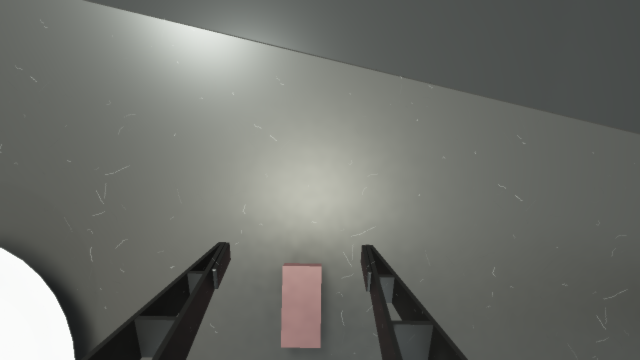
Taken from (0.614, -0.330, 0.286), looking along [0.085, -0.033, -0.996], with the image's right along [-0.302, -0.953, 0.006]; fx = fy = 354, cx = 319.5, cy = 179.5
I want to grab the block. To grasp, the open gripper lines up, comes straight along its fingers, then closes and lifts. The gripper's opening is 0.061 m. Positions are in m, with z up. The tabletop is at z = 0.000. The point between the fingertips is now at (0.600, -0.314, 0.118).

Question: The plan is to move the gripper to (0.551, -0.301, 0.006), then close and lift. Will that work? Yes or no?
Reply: Yes

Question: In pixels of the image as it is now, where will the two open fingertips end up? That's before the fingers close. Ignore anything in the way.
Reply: (267, 302) and (347, 303)

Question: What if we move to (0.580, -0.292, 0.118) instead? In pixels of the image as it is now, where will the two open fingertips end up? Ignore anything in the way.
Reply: (197, 307) and (329, 310)

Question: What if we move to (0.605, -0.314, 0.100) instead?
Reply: (236, 238) and (353, 240)

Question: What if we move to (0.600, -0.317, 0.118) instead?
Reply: (236, 249) and (366, 251)

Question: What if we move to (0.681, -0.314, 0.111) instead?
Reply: (189, 94) and (309, 97)

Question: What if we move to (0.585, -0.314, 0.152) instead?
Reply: (219, 300) and (385, 303)

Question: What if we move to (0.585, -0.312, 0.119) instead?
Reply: (233, 283) and (366, 286)

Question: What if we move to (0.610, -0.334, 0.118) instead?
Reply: (265, 217) and (394, 219)

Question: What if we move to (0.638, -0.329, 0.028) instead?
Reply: (265, 180) and (348, 181)
